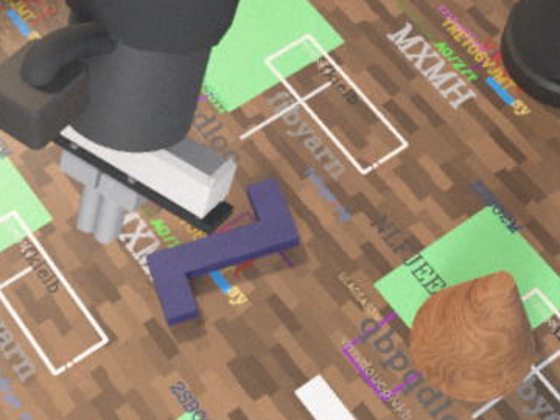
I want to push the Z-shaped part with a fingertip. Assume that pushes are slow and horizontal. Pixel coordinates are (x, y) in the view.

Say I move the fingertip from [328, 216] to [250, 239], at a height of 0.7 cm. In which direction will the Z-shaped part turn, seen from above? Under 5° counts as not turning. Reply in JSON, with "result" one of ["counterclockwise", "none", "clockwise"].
{"result": "none"}
